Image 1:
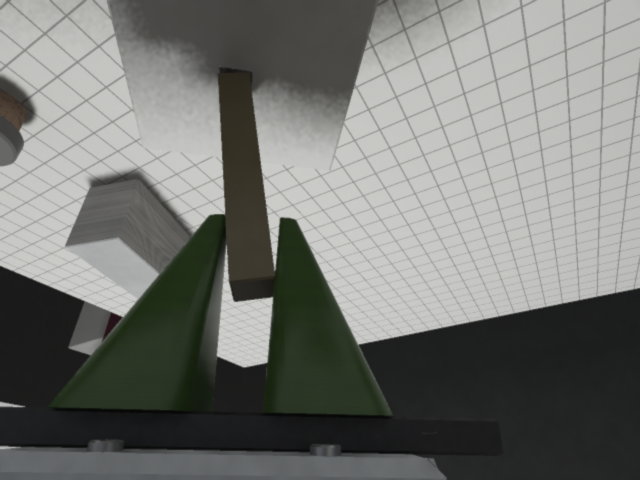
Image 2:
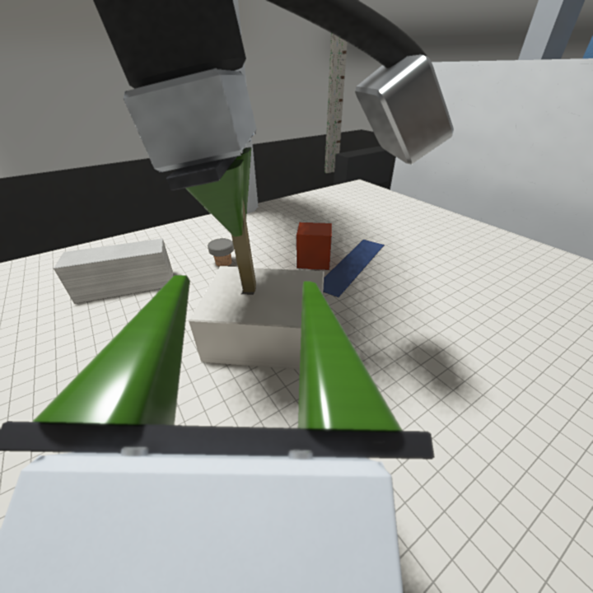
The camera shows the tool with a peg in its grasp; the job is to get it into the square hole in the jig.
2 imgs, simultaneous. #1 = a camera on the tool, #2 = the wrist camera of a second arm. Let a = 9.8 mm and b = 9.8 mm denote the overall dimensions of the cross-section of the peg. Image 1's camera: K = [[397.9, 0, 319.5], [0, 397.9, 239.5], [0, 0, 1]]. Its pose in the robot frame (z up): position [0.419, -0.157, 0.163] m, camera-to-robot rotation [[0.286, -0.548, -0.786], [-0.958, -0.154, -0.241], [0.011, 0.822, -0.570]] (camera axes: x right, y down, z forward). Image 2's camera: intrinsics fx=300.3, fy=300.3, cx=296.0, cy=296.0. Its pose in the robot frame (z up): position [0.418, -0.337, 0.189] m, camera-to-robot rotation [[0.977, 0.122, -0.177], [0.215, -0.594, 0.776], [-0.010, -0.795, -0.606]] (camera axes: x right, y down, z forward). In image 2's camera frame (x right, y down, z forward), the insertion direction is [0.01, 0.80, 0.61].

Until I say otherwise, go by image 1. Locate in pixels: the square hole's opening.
(235, 83)
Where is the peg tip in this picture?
(235, 85)
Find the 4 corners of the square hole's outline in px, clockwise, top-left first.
(219, 67), (252, 72), (250, 99), (220, 94)
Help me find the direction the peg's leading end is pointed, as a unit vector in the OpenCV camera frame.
[-0.17, -0.82, 0.55]
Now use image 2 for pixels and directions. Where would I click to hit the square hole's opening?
(248, 290)
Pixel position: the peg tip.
(249, 288)
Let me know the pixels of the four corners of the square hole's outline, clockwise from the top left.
(244, 286), (256, 287), (253, 294), (240, 294)
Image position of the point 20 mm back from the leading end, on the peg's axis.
(246, 269)
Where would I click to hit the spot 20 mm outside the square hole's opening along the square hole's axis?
(245, 269)
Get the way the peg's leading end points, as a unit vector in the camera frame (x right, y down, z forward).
[0.02, 0.69, 0.73]
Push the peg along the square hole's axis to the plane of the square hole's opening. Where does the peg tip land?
(250, 290)
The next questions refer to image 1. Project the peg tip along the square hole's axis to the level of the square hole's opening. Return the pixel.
(236, 80)
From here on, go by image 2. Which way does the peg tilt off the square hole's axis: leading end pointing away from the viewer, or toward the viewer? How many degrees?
9° away
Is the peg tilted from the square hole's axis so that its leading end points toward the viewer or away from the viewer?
away
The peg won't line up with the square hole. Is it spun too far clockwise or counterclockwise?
It's spun 6° too far counterclockwise.
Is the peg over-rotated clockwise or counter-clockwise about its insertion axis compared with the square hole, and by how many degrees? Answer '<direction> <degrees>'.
counter-clockwise 6
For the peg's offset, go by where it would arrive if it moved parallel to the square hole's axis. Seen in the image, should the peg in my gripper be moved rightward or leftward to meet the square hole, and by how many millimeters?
Leftward, 1 mm
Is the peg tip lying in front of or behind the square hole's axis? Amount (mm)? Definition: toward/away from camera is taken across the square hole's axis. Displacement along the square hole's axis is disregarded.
0 mm
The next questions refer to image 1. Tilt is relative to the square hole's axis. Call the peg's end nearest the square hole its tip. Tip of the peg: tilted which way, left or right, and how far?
9° to the left
